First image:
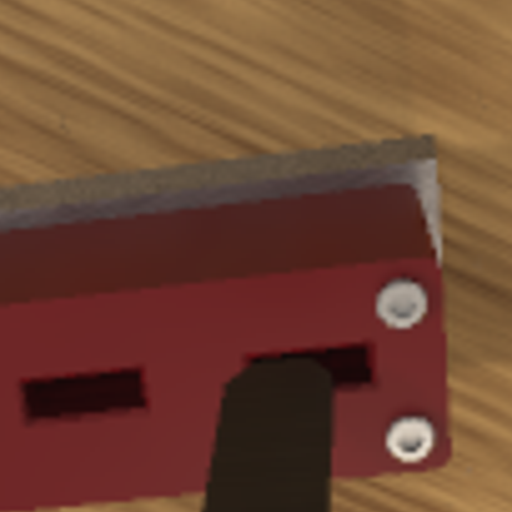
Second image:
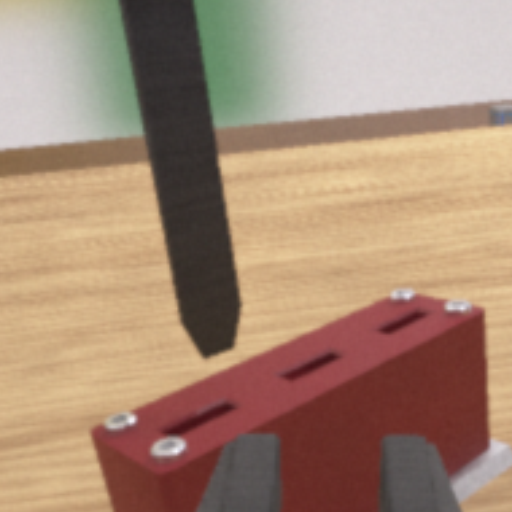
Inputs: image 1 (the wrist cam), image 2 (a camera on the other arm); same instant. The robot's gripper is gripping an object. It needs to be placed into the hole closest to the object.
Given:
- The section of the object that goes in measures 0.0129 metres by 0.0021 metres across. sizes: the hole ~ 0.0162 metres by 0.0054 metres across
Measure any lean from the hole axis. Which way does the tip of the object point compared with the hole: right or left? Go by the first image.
Right
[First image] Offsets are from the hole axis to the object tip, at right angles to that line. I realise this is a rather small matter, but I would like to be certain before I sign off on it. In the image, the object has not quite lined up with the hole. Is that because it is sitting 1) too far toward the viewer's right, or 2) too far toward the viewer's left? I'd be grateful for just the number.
2
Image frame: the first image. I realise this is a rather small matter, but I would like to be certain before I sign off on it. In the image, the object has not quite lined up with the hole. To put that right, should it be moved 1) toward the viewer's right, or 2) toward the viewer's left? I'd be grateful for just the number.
1
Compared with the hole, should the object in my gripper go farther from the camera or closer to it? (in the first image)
It should go farther from the camera.
